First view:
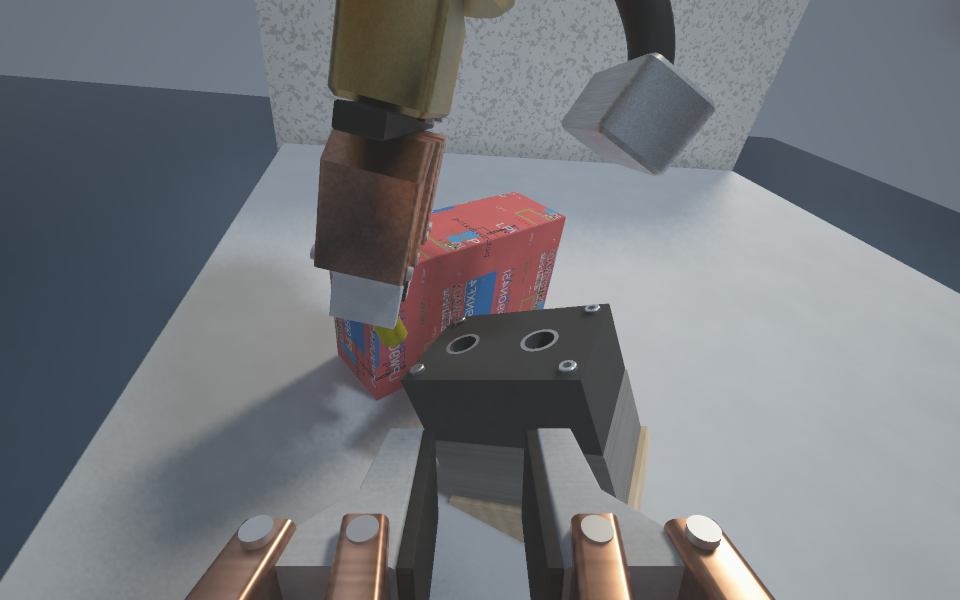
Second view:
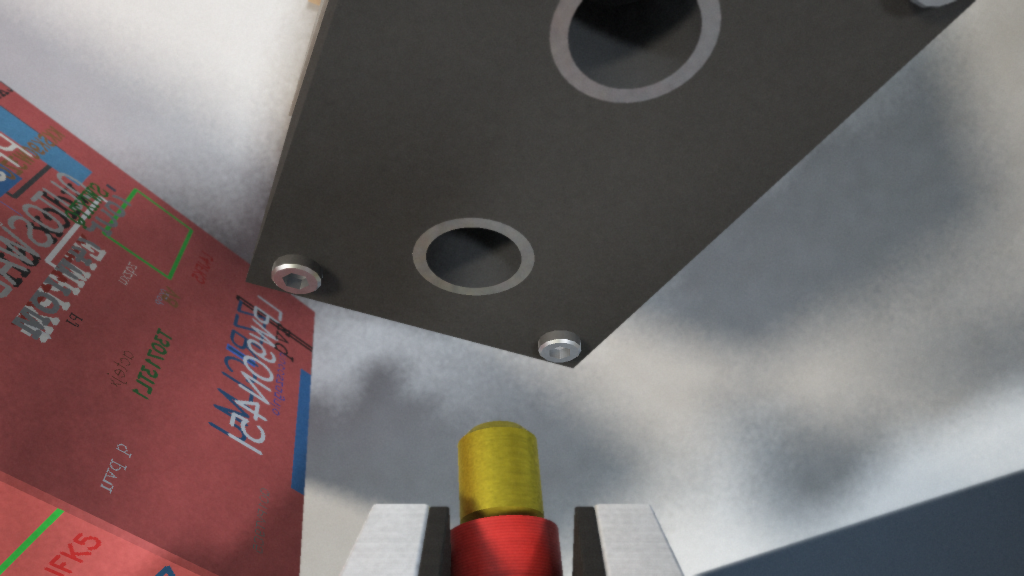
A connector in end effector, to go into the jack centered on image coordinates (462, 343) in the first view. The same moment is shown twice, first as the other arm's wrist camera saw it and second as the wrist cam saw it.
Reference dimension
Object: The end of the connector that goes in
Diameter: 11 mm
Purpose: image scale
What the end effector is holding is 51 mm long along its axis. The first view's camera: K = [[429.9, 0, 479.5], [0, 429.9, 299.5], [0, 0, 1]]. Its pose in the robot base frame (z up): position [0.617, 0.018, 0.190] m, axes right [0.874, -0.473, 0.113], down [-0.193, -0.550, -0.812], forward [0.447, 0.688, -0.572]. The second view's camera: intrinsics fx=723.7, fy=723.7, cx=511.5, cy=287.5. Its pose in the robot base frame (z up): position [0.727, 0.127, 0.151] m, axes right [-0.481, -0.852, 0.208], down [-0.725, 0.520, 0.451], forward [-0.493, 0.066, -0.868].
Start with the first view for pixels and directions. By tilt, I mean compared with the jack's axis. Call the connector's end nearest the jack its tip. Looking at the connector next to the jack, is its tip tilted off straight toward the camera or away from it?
Its tip is tilted off away from the camera.
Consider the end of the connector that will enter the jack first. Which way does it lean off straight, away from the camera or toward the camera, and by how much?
Away from the camera, 3°
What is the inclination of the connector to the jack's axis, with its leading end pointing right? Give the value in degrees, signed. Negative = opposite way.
3
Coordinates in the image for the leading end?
x=396, y=341
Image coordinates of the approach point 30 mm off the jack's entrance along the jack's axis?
x=437, y=280
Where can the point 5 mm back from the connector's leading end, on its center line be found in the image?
x=391, y=331
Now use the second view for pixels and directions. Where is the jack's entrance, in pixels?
x=473, y=258
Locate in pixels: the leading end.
x=496, y=432
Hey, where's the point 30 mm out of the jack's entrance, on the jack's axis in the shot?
x=464, y=497
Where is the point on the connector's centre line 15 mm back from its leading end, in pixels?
x=503, y=541
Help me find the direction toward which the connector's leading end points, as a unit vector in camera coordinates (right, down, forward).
[-0.07, -0.81, 0.58]
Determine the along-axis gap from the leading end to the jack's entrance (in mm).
11 mm
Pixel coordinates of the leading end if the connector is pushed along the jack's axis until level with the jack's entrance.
x=497, y=363
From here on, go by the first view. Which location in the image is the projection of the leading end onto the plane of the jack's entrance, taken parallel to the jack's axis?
x=407, y=363
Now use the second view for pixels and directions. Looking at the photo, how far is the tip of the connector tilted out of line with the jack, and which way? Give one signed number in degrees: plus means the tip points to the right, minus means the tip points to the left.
-4°
